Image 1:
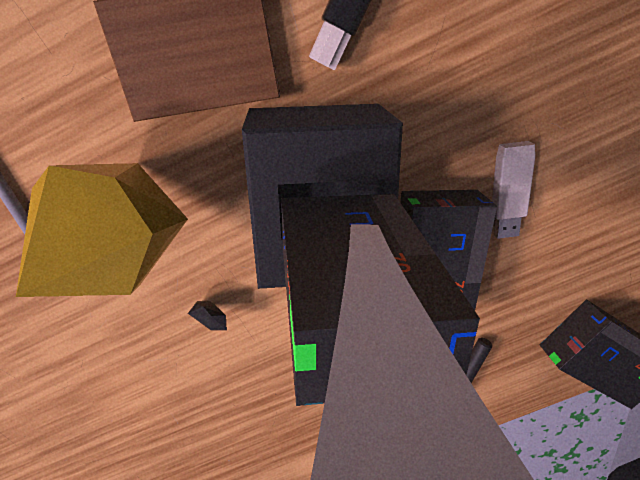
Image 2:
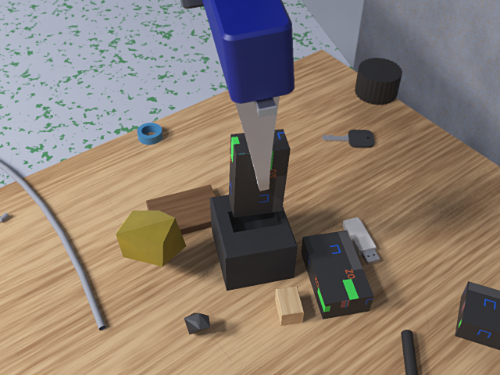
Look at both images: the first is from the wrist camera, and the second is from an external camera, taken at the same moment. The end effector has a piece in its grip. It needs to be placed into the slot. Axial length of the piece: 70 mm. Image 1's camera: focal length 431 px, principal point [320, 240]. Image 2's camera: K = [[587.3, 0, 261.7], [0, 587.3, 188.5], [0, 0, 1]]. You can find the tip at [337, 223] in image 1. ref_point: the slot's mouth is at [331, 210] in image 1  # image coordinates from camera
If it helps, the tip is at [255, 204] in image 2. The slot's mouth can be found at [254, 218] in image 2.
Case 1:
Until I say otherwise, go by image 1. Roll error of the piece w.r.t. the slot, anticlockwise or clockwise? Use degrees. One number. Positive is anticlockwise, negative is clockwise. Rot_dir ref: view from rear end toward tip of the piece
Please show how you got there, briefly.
Across its tip, its midline runs from [282, 226] to [391, 221]
Matched to the slot, that would run from [282, 227] to [391, 220]
So it's rolled about 2° clockwise
So: -2
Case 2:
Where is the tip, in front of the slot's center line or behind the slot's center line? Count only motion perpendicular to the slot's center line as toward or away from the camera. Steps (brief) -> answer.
Image 1: tip at [337, 223], slot at [331, 210]
Image 2: tip at [255, 204], slot at [254, 218]
Let g be the gap along the axis, d the offset away from image 1's camera, and s the offset to the right in image 1
s ≈ 0.6 mm
In image 1 it looks 5.3 mm out along the axis: 0.4 g + 0.92 d = 5.3
In image 2 it looks 11.1 mm out along the axis: 0.67 g - 0.65 d + 0.36 s = 11.1
Solving: g = 15.4 mm, d = -0.9 mm
So: In front
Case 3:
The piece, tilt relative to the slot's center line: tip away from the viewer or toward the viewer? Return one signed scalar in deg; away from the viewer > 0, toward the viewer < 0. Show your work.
If it were straight, the piece would be seen about 25° from end-on
It's seen about 28° from end-on
Its rear end leans 28 - 25 = 3° away from the viewer, so its tip points toward the viewer
So: -3
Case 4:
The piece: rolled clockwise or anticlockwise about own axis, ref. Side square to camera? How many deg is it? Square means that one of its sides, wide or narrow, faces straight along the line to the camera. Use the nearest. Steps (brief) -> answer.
Across its tip, its midline runs from [282, 226] to [391, 221]
Square to the camera, that would run from [285, 241] to [389, 205]
So it's rolled about 18° clockwise
So: Clockwise, 18°
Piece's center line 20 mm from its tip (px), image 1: [346, 251]
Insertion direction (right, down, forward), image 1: [-0.09, -0.44, 0.89]
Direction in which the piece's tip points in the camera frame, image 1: [-0.12, -0.48, 0.87]
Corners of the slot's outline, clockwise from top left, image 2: [227, 211], [275, 203], [282, 224], [233, 232]
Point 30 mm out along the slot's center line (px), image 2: [255, 192]
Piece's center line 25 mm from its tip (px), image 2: [256, 183]
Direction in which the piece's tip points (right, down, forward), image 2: [-0.06, 0.68, 0.73]
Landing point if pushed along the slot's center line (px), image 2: [254, 217]
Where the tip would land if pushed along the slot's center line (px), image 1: [332, 207]
